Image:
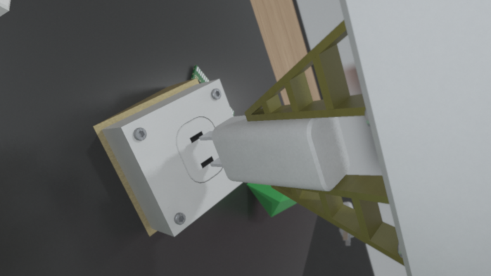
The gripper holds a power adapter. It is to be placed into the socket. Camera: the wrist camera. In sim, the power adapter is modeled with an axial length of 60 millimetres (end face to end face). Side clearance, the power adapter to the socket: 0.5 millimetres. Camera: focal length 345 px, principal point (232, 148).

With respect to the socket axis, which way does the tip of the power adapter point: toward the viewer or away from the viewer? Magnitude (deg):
0°
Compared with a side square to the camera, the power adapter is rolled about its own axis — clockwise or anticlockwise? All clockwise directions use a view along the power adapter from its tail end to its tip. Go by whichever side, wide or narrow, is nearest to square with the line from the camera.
Anticlockwise
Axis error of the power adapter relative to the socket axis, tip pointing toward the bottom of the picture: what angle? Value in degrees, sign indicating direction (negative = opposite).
0
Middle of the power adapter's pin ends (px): (209, 148)
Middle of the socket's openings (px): (202, 149)
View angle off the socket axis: 36°
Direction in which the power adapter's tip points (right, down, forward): [-0.66, 0.00, 0.75]
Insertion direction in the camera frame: [-0.66, 0.00, 0.75]
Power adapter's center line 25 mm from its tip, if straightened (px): (249, 148)
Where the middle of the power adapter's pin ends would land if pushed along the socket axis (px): (202, 148)
